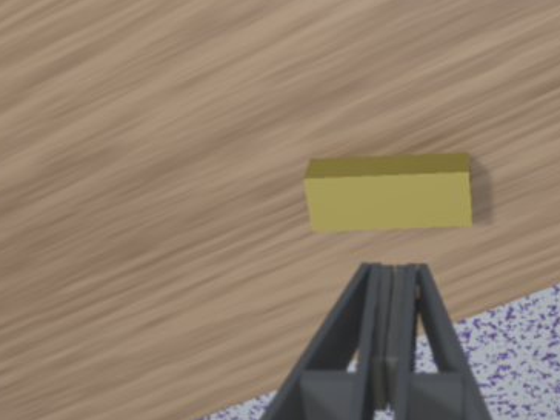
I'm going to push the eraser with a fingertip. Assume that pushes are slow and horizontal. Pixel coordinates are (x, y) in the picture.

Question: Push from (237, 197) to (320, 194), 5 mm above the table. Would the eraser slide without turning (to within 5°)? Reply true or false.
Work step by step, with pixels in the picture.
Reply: In the picture, it goes mostly right.
The center of mass is at (390, 192).
The push's line passes through the center of mass.
Pushing right, through the center of mass, slides it with almost no turn.
Answer: true
